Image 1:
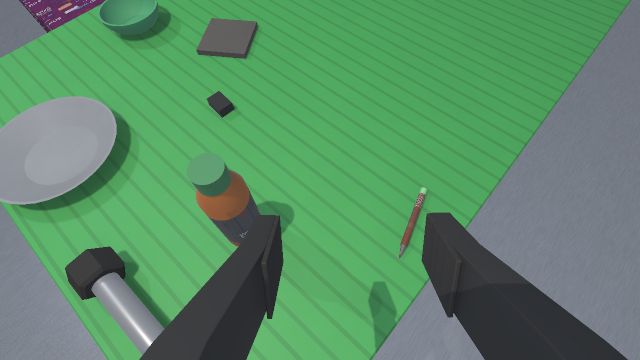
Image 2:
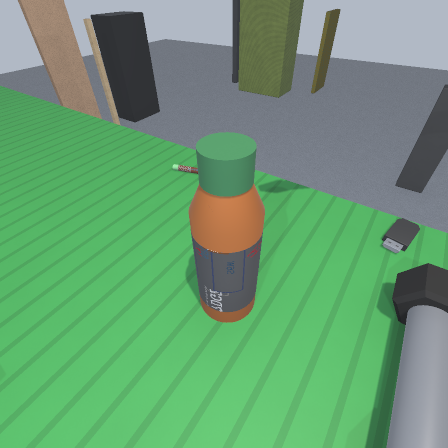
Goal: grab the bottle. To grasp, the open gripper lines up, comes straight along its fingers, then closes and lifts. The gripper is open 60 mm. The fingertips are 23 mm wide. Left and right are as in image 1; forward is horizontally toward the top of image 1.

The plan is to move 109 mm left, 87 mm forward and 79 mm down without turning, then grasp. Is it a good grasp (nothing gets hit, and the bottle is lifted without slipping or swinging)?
Yes
